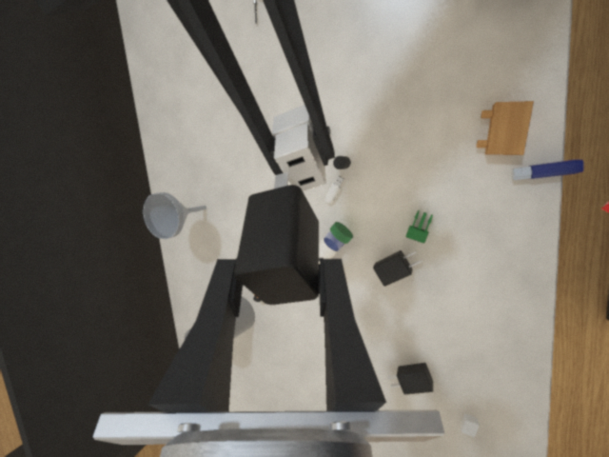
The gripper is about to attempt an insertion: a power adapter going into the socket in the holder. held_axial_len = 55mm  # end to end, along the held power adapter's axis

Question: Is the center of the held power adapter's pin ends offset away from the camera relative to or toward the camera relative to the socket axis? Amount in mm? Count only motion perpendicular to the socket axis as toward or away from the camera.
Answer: away, 7 mm

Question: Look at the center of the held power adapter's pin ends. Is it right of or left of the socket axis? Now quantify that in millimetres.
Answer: left, 6 mm

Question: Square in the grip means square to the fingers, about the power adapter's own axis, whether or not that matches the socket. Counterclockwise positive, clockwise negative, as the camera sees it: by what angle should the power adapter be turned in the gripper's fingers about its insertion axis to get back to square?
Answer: -21°

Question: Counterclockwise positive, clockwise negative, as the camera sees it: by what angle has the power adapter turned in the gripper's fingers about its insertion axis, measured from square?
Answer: 21°

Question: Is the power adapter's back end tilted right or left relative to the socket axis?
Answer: left

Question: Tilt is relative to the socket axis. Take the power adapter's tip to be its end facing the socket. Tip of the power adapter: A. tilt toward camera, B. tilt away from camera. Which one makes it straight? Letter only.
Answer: B

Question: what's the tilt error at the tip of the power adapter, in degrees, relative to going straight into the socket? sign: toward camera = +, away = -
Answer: +3°

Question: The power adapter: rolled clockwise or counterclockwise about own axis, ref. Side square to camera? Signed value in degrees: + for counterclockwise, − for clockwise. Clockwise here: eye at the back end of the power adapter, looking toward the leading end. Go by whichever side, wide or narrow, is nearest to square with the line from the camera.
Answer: 27

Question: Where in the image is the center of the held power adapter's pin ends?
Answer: (287, 183)

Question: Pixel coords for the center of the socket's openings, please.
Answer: (301, 171)

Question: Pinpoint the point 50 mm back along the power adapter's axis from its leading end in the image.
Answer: (279, 276)

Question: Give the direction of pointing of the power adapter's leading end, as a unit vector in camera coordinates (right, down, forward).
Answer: [0.03, -0.80, 0.60]

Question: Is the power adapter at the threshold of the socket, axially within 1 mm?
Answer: yes

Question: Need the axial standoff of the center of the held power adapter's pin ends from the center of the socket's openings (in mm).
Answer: 0 mm

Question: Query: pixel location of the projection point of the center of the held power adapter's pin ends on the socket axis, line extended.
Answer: (301, 172)

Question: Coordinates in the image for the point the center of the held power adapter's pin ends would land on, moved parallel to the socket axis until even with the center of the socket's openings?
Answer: (287, 182)

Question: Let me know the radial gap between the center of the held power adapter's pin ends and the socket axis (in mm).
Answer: 10 mm
